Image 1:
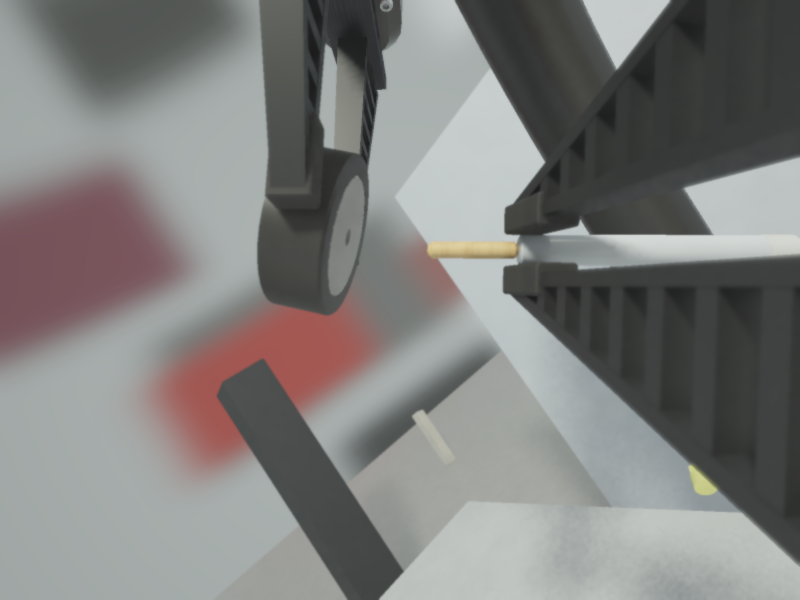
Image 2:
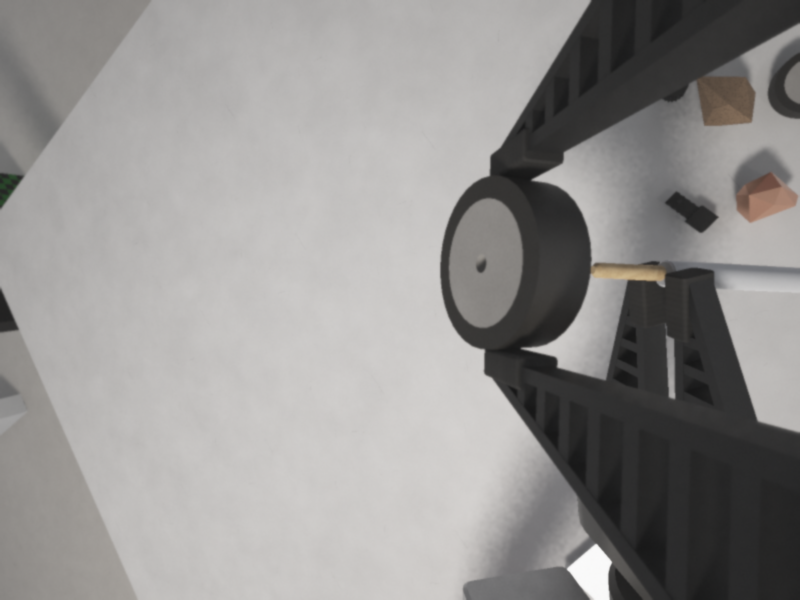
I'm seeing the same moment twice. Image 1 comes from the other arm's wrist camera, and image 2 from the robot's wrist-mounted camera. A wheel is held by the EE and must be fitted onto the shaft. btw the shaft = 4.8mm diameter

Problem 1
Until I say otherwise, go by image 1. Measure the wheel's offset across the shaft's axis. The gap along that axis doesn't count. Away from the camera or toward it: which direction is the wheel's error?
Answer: Away from the camera.
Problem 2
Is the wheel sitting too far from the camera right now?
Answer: Yes
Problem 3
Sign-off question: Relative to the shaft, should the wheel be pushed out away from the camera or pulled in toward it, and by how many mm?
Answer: In toward the camera, 1.0 mm
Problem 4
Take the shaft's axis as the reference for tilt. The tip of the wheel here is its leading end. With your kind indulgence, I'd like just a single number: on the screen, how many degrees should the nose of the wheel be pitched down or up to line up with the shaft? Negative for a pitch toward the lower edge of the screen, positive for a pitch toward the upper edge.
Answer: +12°
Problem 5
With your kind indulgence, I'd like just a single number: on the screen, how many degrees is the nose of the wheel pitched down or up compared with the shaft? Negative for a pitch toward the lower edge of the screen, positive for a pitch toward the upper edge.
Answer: -12°
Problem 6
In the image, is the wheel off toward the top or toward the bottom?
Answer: Top
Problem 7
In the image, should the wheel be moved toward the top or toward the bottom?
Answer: Bottom
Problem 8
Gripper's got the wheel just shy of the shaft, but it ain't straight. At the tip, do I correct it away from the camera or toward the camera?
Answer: Away
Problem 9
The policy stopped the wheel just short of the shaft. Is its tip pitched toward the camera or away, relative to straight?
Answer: Its tip is pitched toward the camera.
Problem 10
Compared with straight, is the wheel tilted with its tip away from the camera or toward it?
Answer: It's tilted with its tip toward the camera.
